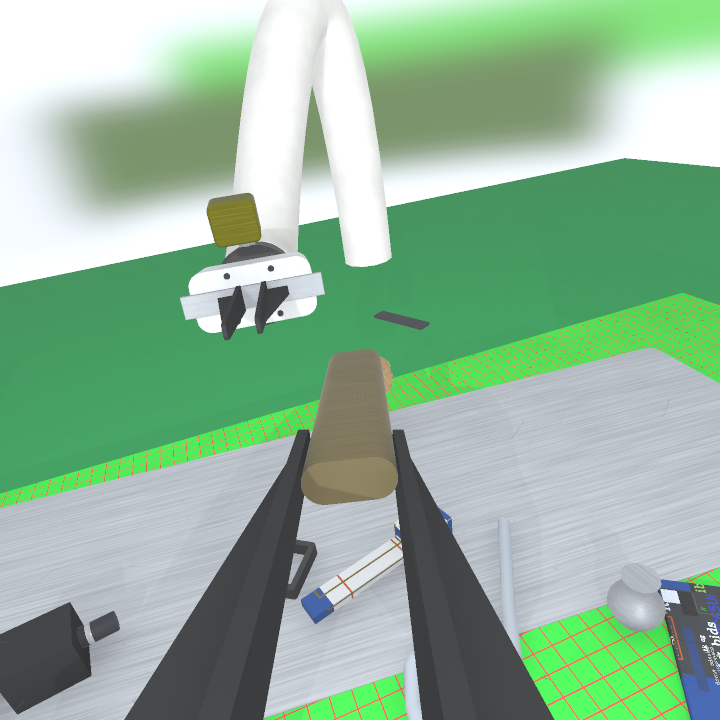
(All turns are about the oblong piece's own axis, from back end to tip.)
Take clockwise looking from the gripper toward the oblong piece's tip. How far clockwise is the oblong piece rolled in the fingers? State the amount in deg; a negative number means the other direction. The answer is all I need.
-7
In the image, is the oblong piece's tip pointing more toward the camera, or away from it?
away
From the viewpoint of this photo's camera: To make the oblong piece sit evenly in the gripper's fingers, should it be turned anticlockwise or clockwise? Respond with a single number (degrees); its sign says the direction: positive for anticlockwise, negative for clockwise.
-7
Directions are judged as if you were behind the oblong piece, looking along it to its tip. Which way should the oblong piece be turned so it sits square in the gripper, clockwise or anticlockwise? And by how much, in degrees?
clockwise, 7°
